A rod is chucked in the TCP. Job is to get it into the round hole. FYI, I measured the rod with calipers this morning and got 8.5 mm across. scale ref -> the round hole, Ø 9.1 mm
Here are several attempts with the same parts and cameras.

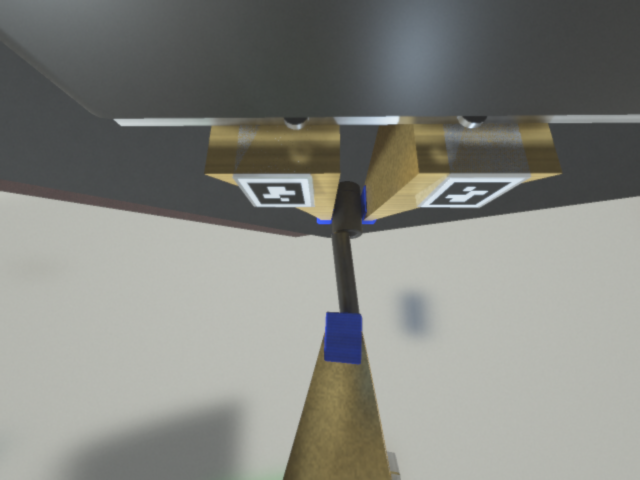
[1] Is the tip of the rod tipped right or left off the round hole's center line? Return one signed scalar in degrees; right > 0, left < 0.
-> -6
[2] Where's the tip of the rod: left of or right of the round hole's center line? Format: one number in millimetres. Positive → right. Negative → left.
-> -3.5
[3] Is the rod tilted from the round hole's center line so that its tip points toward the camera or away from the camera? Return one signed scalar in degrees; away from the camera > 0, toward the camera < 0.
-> -7
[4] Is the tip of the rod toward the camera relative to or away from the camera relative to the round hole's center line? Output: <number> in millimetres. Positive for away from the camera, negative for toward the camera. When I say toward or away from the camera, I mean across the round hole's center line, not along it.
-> -5.4
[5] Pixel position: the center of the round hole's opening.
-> [347, 234]

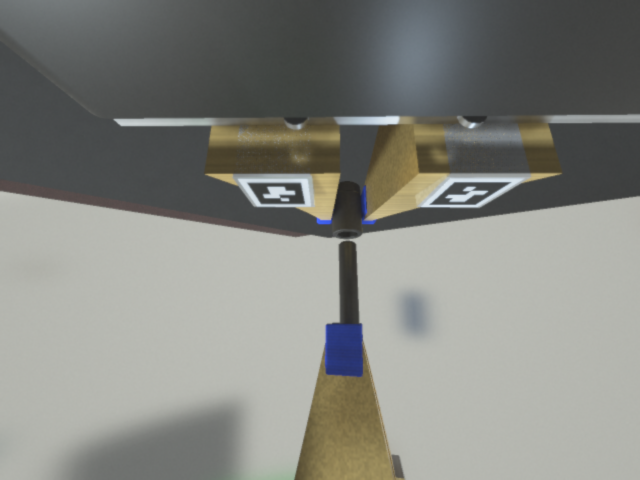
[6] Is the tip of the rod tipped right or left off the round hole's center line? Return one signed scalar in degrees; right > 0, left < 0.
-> 0
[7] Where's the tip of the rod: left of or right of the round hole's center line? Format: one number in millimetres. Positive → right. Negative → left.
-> -0.1
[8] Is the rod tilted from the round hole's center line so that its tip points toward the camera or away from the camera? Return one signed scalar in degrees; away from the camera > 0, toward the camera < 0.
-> 0
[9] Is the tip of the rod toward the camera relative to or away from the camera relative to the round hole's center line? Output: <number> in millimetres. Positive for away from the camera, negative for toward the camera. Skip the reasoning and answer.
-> -0.1
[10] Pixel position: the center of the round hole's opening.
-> [347, 234]

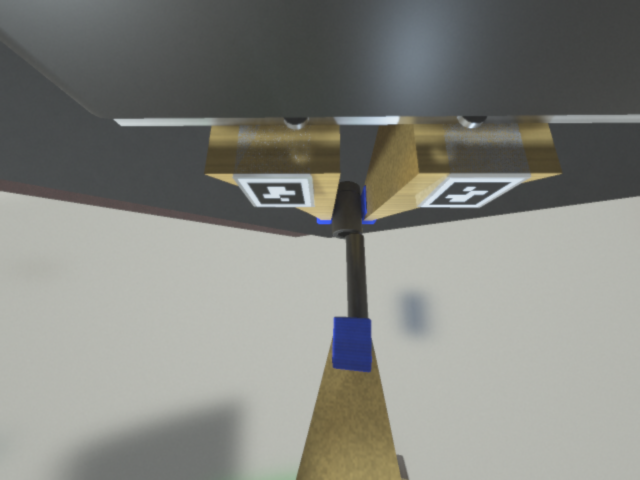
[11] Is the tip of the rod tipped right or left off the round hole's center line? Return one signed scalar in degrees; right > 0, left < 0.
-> 0
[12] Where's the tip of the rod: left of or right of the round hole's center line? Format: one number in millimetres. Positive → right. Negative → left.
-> 3.5
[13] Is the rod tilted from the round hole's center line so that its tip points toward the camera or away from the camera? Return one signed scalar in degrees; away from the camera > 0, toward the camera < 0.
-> 0
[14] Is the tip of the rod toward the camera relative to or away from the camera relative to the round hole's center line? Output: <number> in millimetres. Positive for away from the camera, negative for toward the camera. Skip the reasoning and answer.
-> -3.8
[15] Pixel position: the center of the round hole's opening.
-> [347, 234]

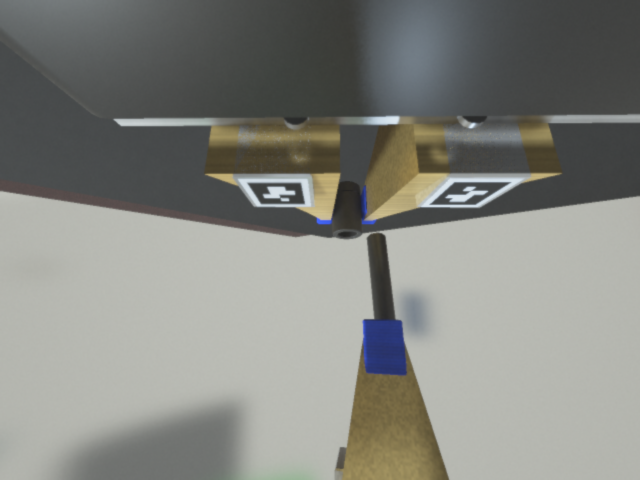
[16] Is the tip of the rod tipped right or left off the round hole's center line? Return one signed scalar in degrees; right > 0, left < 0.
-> -2
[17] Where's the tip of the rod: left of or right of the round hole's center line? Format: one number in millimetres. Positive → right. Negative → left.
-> 13.2
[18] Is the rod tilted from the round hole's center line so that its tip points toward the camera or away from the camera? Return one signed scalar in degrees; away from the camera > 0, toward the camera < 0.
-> 0
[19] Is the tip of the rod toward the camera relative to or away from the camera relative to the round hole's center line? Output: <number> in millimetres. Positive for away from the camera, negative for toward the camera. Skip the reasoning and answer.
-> -3.3
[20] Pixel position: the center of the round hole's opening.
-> [347, 234]

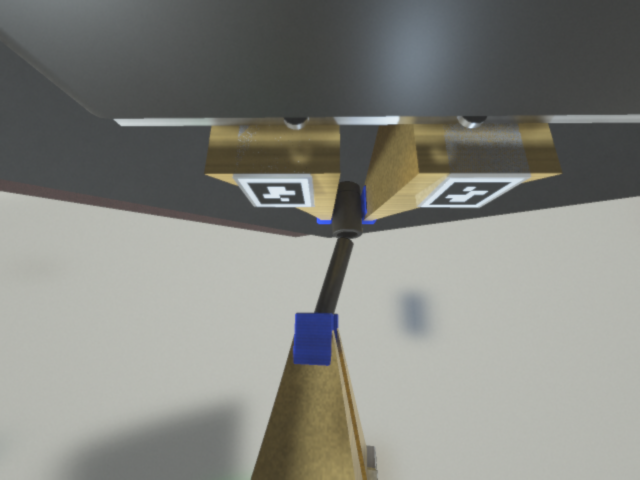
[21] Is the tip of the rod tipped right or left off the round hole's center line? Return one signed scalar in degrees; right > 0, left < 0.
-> 16
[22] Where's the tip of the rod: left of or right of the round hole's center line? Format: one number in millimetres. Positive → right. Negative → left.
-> -0.8
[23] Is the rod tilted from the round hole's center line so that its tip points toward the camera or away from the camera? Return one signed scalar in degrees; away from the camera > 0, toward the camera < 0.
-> 8
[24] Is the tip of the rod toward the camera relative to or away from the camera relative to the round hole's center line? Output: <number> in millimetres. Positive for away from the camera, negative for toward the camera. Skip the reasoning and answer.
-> 1.6
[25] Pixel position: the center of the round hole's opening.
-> [347, 234]
